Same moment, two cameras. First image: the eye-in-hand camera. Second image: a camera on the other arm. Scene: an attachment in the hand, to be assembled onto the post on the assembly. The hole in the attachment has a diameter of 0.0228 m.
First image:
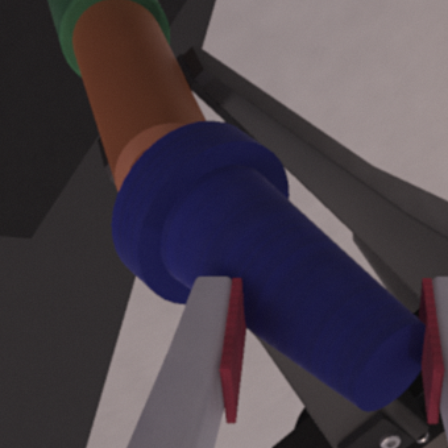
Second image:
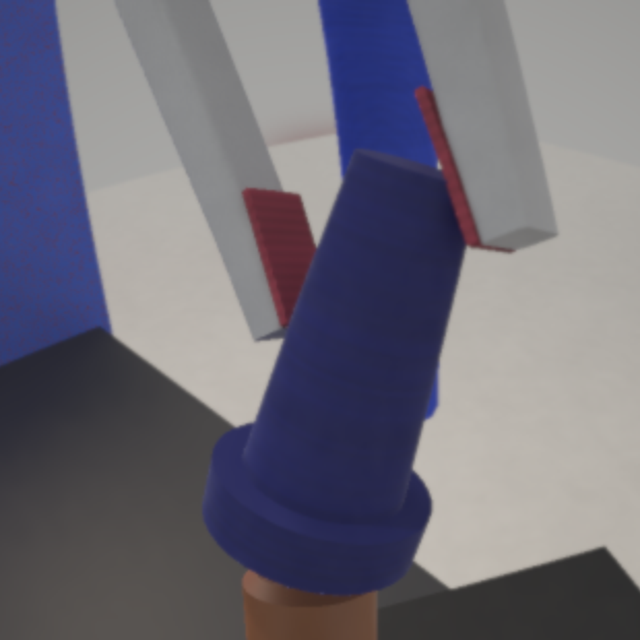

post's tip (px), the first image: [173, 178]
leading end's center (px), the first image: [190, 203]
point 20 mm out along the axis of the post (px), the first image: [198, 239]
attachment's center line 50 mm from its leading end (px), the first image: [377, 354]
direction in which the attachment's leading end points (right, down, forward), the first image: [-0.66, -0.54, 0.53]
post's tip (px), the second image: [308, 566]
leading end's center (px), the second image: [309, 524]
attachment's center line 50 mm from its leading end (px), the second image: [409, 195]
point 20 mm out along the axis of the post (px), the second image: [304, 440]
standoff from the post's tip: 7.5 mm
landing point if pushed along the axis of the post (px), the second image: [311, 570]
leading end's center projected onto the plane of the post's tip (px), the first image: [181, 182]
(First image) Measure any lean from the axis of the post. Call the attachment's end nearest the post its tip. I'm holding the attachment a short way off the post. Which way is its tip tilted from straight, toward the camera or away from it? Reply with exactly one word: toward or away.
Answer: toward
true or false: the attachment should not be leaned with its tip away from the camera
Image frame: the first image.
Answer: false
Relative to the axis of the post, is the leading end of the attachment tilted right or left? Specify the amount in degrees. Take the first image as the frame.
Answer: left, 20°
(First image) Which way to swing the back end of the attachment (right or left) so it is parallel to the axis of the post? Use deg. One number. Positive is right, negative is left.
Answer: -20
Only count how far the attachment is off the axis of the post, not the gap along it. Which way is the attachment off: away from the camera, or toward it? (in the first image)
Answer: away
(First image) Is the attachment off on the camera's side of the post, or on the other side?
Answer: the other side
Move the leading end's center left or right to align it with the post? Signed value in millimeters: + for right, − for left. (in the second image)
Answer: -0.3
